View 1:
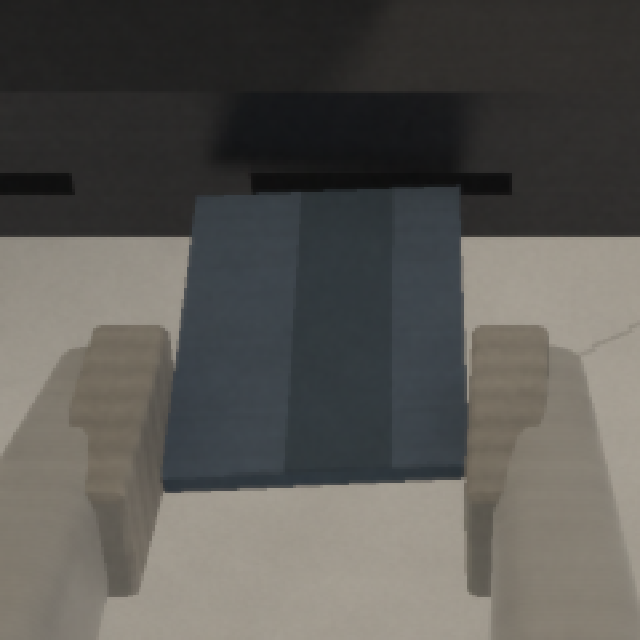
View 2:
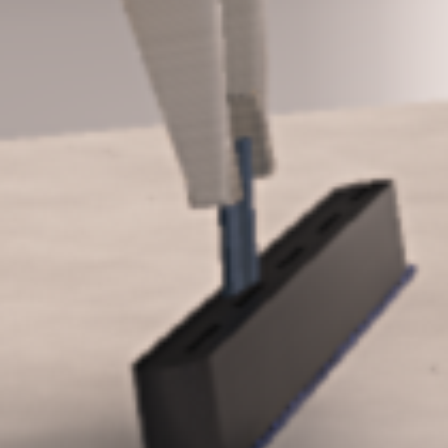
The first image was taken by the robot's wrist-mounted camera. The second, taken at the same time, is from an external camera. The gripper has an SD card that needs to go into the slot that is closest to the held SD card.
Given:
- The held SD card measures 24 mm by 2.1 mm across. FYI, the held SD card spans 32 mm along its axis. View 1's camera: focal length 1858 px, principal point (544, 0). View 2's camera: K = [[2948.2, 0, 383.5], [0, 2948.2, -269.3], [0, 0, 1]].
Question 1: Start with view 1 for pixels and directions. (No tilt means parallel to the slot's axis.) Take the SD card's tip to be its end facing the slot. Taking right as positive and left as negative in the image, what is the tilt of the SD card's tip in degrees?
-4.2°
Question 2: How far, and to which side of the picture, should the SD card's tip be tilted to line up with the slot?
4.2° to the right
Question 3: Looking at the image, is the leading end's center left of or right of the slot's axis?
left
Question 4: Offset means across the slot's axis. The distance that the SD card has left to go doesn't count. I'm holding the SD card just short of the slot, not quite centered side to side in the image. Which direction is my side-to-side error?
Leftward.
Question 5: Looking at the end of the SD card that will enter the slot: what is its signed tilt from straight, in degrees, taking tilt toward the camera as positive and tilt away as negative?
3.9°
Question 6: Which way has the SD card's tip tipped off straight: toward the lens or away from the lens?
Toward the lens, by 3.9°.
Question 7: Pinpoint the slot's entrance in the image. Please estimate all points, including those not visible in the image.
(381, 183)
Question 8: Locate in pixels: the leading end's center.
(329, 198)
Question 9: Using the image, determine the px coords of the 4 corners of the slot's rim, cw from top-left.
(249, 173), (511, 173), (511, 194), (251, 194)
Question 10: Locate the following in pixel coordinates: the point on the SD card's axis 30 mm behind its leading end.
(317, 458)
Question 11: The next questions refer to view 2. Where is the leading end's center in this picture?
(241, 288)
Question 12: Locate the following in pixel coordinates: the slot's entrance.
(249, 295)
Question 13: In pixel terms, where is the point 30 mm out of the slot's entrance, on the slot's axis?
(229, 161)
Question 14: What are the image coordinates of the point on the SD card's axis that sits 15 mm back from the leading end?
(237, 219)
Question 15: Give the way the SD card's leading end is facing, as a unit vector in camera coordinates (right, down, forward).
[0.06, 1.00, -0.04]
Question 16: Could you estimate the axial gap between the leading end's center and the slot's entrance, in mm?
3 mm
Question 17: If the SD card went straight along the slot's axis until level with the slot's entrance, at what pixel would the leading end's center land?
(243, 299)
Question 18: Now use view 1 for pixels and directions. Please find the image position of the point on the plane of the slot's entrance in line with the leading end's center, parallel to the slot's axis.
(331, 180)
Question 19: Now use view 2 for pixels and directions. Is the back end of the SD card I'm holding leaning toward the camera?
No.
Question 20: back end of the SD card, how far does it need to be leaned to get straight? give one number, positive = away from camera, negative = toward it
-2.2°
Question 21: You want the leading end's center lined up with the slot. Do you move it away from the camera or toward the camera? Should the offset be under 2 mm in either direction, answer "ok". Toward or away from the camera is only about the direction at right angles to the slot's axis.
away
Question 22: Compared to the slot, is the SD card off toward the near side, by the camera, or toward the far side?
Toward the near side, 4 mm.
